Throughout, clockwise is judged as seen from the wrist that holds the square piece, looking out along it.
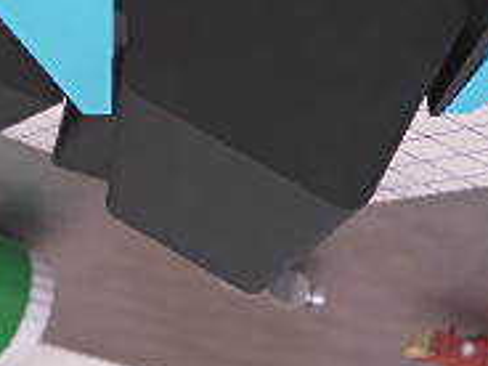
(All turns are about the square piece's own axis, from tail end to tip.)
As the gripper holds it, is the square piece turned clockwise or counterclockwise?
clockwise
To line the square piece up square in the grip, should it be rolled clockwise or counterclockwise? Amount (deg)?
counterclockwise, 30°
